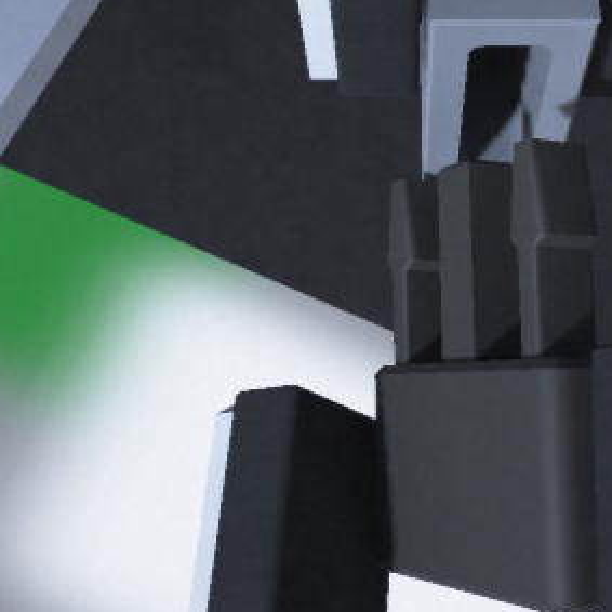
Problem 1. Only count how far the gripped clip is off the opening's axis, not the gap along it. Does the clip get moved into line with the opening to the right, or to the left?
right
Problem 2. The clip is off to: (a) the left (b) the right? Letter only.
a
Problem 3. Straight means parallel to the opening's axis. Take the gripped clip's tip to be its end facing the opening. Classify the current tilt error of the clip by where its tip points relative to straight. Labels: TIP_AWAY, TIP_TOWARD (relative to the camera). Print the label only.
TIP_TOWARD
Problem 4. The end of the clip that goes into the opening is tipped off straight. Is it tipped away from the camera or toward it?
toward
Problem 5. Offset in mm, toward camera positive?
-2.5 mm
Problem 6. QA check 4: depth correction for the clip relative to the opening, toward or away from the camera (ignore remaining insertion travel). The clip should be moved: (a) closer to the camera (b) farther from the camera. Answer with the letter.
a
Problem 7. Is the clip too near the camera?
No
